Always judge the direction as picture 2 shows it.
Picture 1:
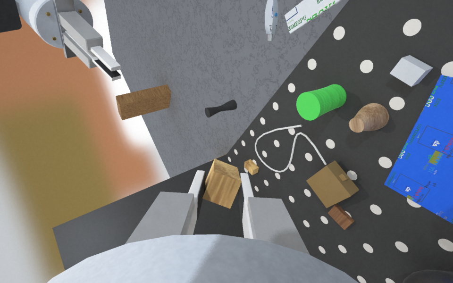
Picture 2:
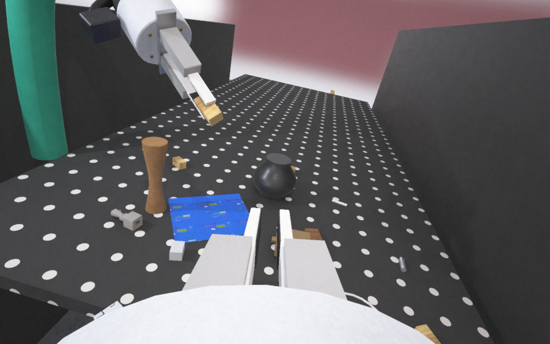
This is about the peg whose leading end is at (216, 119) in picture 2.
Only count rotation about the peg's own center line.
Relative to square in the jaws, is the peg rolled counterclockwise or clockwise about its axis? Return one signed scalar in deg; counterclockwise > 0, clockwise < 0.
+18.7
